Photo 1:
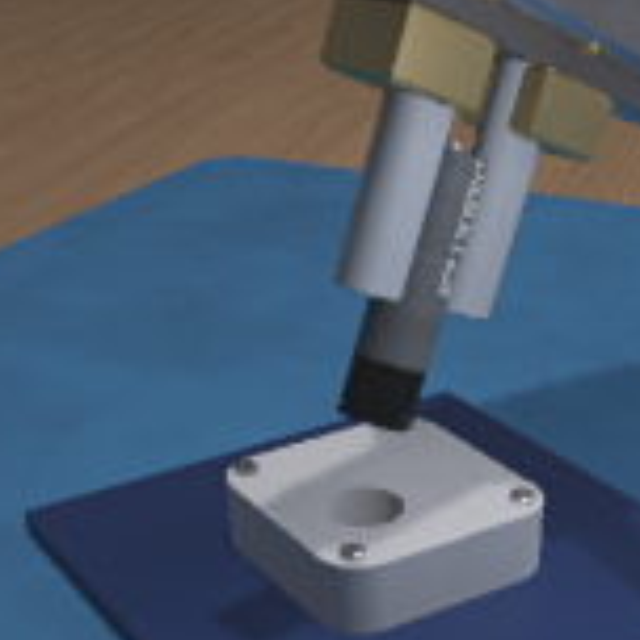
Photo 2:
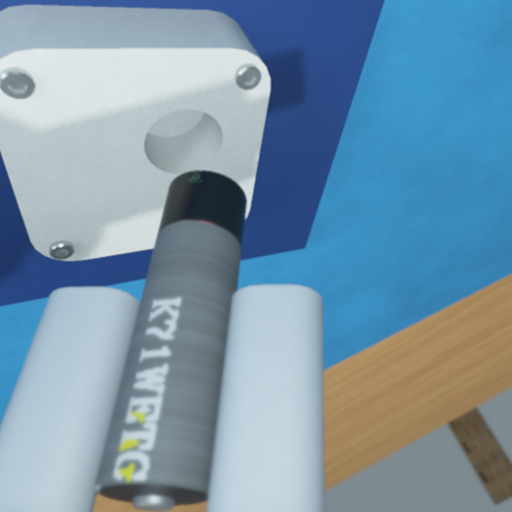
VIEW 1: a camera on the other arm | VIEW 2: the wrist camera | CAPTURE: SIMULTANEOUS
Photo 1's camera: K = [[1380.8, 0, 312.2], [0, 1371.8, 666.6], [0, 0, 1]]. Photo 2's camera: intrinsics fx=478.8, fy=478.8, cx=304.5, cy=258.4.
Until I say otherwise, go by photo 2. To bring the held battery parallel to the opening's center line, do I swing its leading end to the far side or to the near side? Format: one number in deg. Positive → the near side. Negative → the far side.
3
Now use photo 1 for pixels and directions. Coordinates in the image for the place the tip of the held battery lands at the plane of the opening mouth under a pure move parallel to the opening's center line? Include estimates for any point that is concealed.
(373, 511)
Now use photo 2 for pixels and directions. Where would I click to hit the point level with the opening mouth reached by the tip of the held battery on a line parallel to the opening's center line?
(181, 132)
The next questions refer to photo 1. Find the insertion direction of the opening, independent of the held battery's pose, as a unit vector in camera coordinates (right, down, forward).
[0.04, 0.82, 0.58]
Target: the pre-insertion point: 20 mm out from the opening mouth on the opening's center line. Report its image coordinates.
(361, 414)
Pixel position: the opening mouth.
(363, 506)
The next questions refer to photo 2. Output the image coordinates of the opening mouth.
(184, 143)
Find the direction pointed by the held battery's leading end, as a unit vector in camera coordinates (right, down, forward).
[0.01, -0.81, 0.58]
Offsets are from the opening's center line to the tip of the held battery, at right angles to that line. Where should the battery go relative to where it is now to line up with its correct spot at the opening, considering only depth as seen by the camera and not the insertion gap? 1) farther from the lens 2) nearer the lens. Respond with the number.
1
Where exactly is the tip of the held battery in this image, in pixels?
(208, 197)
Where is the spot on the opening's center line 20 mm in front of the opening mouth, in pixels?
(211, 209)
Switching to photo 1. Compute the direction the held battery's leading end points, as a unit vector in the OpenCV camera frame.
[-0.26, 0.91, 0.31]
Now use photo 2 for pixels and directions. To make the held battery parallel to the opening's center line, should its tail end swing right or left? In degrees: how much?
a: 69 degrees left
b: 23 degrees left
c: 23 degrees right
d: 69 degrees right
c
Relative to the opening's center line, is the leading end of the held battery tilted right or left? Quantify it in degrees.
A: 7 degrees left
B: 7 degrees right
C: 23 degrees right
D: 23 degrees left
C
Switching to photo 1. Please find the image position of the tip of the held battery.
(372, 421)
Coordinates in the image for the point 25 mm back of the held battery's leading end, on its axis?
(410, 290)
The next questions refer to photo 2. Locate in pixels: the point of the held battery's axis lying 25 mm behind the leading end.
(186, 317)
